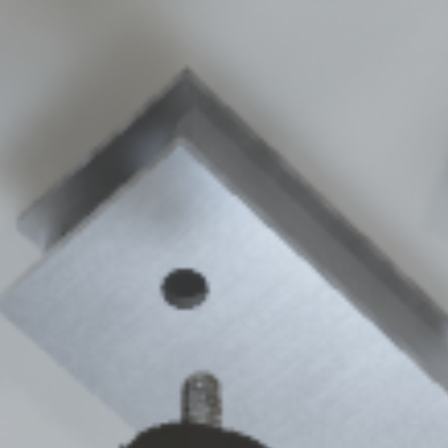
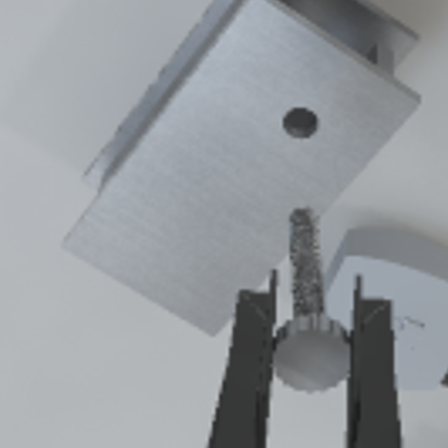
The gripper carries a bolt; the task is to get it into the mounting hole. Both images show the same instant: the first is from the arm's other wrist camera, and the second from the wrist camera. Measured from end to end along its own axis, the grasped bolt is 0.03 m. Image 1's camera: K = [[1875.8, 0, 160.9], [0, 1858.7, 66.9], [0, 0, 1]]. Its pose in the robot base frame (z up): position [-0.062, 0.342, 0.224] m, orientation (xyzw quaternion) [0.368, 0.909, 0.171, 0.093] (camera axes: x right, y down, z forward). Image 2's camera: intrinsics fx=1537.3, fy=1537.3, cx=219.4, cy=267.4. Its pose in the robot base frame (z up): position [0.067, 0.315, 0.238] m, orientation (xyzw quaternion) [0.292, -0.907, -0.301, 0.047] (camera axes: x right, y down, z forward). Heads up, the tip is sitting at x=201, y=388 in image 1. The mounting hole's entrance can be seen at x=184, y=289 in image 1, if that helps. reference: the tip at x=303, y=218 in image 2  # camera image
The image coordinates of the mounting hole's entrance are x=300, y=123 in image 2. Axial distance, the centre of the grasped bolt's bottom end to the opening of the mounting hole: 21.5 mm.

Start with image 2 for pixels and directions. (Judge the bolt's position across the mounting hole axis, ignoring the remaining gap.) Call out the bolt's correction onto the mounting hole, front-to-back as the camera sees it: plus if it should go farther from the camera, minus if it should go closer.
-2.0 mm
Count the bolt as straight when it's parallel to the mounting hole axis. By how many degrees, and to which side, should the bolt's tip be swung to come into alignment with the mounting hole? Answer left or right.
5 degrees, right
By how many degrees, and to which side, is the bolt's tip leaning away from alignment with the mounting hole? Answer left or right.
5 degrees, left
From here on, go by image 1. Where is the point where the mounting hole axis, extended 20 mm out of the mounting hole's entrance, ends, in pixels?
x=178, y=388
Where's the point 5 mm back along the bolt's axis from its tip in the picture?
x=201, y=413
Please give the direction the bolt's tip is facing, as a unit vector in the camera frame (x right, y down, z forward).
[0.03, -0.30, 0.95]
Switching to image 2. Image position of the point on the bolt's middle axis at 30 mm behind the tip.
x=312, y=360
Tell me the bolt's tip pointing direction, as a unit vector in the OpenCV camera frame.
[0.01, -0.57, 0.82]
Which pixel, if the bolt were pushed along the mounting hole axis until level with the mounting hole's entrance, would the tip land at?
x=310, y=136
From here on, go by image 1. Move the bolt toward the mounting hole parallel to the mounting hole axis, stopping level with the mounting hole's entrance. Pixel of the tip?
x=206, y=281
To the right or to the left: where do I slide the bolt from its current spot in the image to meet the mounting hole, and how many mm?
To the left, 2.3 mm
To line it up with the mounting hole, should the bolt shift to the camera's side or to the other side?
the other side
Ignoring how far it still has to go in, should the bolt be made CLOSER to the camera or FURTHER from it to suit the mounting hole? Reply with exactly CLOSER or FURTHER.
FURTHER
